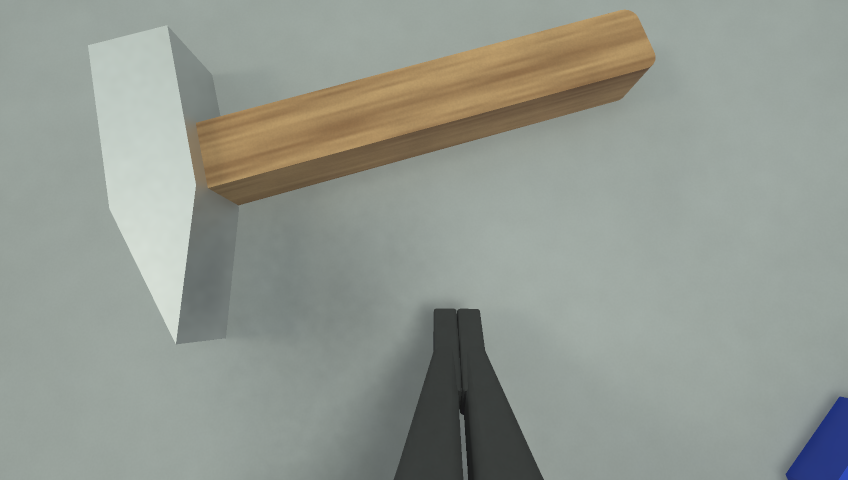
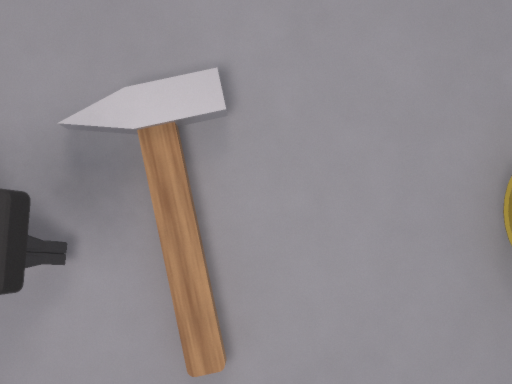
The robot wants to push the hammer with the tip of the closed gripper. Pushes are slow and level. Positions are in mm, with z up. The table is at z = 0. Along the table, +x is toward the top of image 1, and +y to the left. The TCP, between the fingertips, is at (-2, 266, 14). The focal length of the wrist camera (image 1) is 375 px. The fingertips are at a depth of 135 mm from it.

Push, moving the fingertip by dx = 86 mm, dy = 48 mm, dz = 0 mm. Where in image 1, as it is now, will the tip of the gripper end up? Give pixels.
(333, 104)

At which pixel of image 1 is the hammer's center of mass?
(197, 158)

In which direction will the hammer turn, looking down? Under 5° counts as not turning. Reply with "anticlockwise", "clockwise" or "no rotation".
anticlockwise

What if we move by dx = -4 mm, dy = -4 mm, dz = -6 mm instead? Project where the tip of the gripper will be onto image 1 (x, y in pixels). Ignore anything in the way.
(465, 332)

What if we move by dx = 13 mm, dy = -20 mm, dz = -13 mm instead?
(503, 288)

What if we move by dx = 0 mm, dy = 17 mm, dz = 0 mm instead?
(409, 321)
